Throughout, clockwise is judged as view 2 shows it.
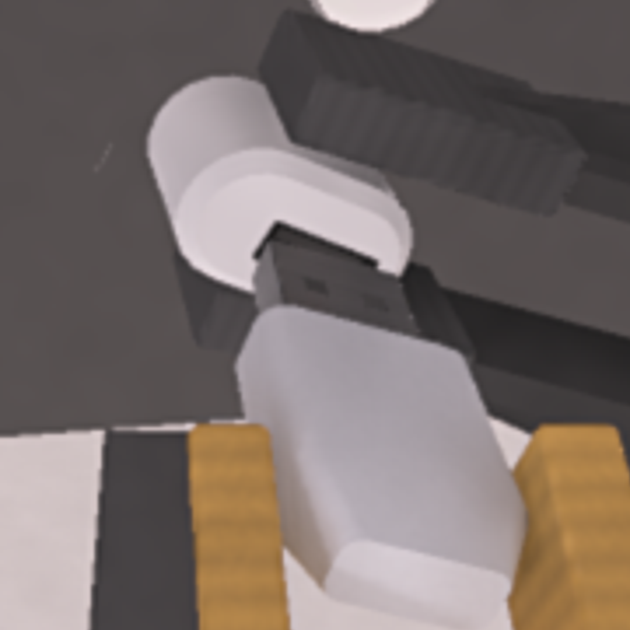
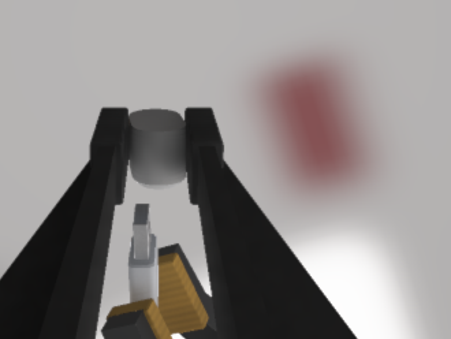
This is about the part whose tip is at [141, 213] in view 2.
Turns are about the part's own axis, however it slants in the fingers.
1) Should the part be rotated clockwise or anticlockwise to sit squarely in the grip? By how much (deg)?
clockwise, 17°
